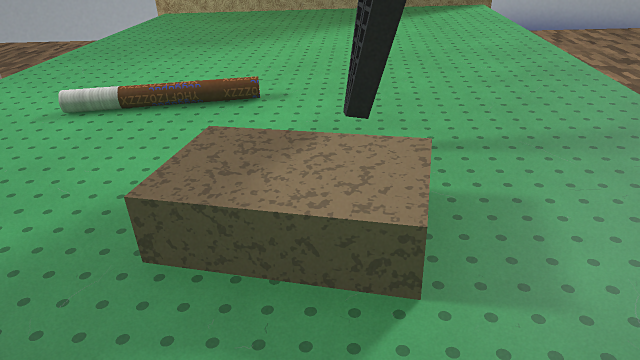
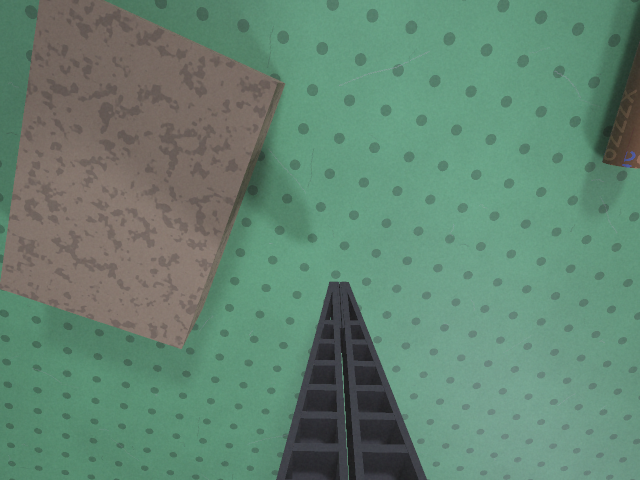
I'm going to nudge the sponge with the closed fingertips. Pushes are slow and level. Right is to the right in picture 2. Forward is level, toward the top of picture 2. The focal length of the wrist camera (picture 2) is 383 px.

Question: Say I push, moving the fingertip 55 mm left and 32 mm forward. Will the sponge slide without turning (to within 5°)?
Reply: Yes.
